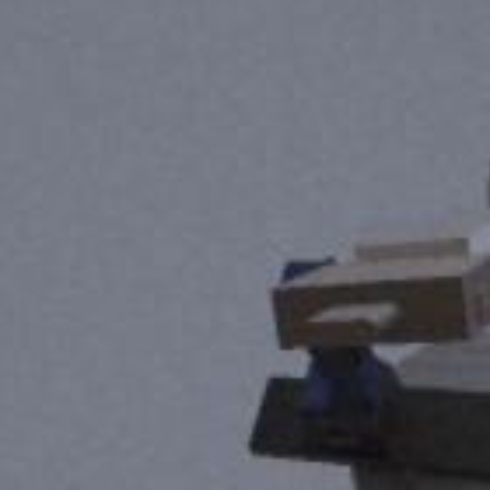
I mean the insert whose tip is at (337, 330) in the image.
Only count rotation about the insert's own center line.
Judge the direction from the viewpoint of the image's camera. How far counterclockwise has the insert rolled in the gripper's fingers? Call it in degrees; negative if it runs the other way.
6

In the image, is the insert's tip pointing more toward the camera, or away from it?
Toward
